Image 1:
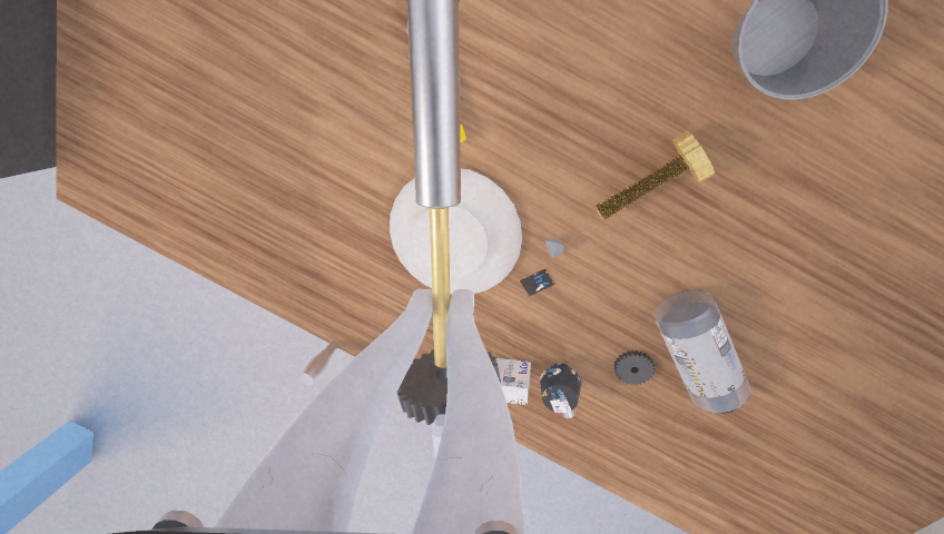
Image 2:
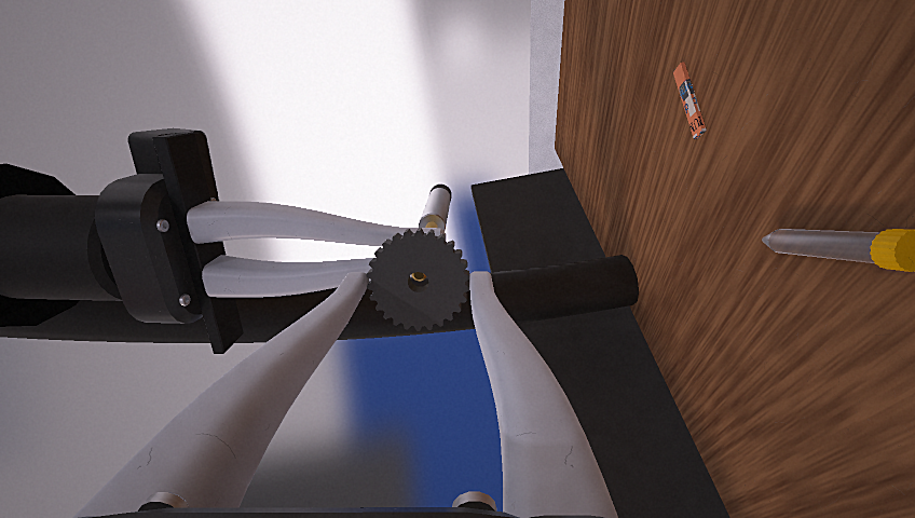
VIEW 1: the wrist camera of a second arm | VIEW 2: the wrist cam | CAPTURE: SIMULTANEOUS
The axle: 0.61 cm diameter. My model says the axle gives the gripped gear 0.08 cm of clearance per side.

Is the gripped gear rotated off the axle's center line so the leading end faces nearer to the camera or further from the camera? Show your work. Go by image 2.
If it were straight, the gripped gear would be seen about 26° from end-on
It's seen about 16° from end-on
Its back end leans 26 - 16 = 10° nearer to the camera, so its leading end points further from the camera
So: Further
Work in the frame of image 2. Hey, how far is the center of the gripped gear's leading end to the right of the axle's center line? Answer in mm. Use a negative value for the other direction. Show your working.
Leading end at (420, 277), axle at (418, 275)
Gap along the axis ≈ 3.6 mm
Pushed straight on, it lands at (421, 273)
Its miss has a component of 1.7 px to the right
Scale that way ≈ 2.58 px/mm
Offset = 1.7 / 2.58 = 0.7 mm
So: 0.7
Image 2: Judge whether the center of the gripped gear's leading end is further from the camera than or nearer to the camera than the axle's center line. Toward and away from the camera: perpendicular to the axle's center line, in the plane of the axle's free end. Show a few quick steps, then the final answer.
Image 2: leading end at (420, 277), axle at (418, 275)
Image 1: leading end at (446, 372), axle at (443, 365)
Let g be the gap along the axis, d the offset away from image 2's camera, and s the offset to the right in image 2
s ≈ 0.6 mm
In image 2 it looks 0.6 mm out along the axis: 0.44 g + 0.9 d = 0.6
In image 1 it looks 2.6 mm out along the axis: 0.85 g + 0.09 d - 0.52 s = 2.6
Solving: g = 3.5 mm, d = -1.1 mm
So: Nearer
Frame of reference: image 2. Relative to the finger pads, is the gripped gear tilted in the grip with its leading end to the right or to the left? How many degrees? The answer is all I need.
0°
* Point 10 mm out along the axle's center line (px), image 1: (444, 388)
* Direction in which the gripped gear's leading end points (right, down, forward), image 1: [-0.19, -0.92, -0.35]
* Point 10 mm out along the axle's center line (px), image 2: (415, 286)
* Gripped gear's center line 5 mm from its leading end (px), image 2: (418, 280)
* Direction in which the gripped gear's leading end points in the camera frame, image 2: [0.01, -0.22, 0.98]
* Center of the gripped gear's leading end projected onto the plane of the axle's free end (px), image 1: (446, 363)
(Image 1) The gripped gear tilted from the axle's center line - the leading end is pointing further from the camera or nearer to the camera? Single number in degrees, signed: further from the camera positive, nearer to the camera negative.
0
